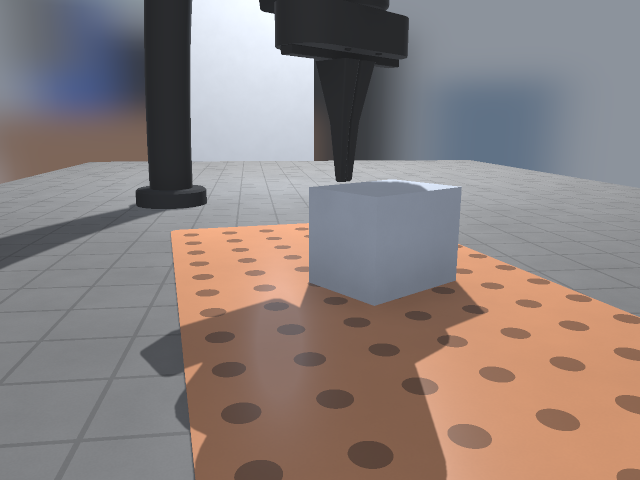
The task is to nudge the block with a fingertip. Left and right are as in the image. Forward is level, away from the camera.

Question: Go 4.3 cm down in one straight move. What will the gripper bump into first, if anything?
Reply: Nothing
